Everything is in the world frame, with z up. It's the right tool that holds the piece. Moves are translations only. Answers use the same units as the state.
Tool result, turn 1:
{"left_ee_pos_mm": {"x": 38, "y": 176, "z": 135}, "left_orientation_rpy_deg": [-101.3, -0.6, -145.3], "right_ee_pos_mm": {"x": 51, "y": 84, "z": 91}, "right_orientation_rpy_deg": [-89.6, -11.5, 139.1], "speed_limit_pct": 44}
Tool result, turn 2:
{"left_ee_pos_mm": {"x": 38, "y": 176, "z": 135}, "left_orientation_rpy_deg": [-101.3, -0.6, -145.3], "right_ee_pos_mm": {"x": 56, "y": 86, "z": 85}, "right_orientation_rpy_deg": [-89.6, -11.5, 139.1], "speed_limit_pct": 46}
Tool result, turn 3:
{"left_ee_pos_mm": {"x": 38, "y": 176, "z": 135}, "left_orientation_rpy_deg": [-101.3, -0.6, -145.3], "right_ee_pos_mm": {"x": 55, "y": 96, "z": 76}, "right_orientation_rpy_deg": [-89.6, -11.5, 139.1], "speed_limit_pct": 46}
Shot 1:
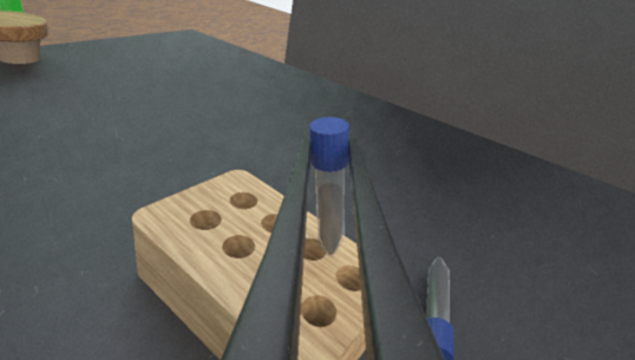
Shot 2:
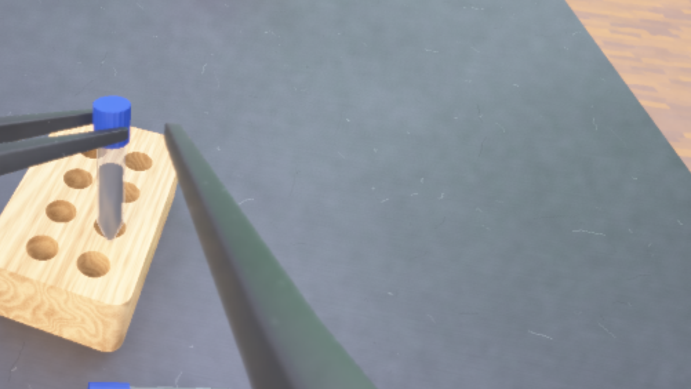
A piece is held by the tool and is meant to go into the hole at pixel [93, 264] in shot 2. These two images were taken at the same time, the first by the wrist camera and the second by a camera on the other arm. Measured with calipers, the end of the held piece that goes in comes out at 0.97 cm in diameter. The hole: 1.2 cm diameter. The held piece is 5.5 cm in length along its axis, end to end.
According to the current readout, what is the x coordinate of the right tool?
55
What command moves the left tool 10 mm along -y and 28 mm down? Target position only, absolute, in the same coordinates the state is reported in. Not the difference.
{"x": 38, "y": 166, "z": 107}
